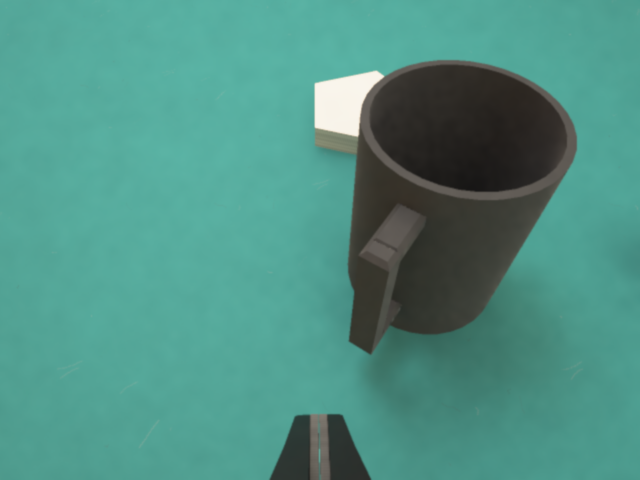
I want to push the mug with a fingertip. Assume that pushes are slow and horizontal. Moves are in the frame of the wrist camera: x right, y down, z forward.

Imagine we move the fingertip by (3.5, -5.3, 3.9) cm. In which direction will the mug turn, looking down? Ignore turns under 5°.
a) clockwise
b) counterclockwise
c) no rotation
c

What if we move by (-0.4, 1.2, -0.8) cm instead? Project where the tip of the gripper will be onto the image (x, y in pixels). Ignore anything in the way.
(305, 471)

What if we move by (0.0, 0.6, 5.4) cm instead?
(319, 383)

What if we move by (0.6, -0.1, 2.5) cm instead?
(335, 387)

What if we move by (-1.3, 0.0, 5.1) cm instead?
(288, 370)
